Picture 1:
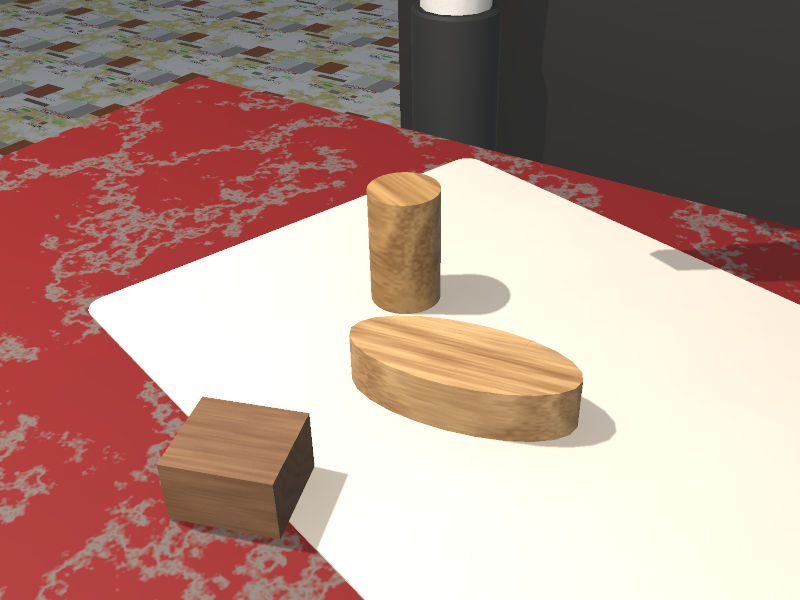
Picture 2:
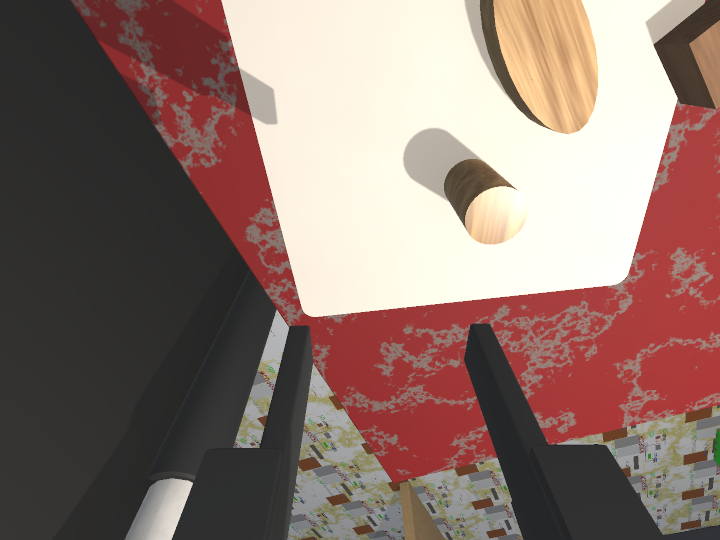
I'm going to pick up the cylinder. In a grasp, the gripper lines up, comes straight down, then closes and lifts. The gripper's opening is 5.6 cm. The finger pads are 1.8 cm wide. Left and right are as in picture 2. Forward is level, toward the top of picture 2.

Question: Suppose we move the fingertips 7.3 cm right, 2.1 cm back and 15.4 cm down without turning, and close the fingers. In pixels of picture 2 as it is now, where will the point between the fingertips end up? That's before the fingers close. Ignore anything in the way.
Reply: (469, 224)

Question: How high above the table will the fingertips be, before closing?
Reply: 1.3 cm

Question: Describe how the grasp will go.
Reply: It slips out as the fingers close.

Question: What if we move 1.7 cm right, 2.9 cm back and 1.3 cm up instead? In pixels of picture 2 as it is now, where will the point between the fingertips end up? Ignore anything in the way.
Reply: (434, 423)

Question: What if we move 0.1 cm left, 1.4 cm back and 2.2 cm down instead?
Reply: (382, 330)

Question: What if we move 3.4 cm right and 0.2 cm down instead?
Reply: (479, 338)

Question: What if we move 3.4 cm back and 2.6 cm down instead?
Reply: (381, 358)

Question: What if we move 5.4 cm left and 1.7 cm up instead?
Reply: (224, 376)

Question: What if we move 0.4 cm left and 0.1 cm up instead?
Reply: (377, 341)

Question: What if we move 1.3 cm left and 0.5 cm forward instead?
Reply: (354, 331)

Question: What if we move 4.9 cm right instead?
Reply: (521, 340)
